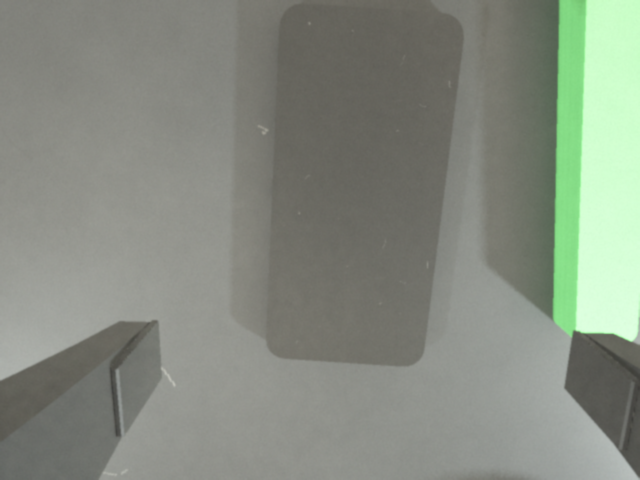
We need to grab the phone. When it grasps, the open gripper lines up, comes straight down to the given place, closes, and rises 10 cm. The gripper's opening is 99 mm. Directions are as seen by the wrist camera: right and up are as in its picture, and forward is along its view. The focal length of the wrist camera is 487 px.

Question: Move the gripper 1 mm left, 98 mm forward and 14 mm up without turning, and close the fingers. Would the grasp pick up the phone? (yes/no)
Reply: no
